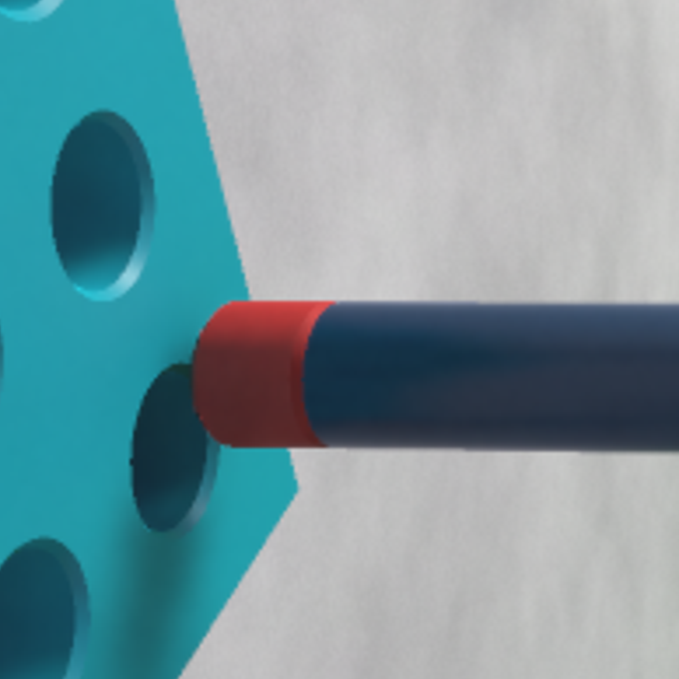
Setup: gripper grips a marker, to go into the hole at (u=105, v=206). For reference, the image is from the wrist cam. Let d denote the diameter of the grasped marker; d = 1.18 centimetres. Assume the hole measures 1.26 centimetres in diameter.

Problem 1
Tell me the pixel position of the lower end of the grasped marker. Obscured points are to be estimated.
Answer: (225, 373)

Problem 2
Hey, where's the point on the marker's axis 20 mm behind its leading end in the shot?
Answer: (463, 376)

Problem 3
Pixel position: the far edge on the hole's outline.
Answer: (150, 210)

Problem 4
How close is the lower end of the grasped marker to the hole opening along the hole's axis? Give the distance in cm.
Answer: 0.23 cm

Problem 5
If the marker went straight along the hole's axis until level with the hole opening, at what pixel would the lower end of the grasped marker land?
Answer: (196, 373)

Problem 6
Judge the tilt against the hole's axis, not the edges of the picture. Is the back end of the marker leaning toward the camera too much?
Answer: Yes

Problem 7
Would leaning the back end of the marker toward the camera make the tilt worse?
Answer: Yes

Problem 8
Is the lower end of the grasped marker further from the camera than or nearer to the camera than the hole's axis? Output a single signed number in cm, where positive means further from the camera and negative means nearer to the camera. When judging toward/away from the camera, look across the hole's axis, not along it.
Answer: 1.41

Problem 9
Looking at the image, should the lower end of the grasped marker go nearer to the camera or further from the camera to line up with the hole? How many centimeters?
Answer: 1.41 cm nearer
